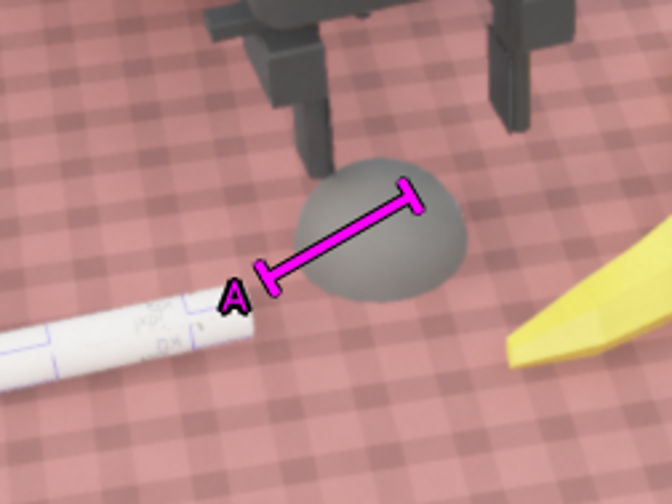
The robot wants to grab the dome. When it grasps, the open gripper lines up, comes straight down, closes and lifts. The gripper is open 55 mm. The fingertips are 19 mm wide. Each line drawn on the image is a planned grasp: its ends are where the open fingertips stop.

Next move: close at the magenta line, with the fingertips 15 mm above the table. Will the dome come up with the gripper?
No.
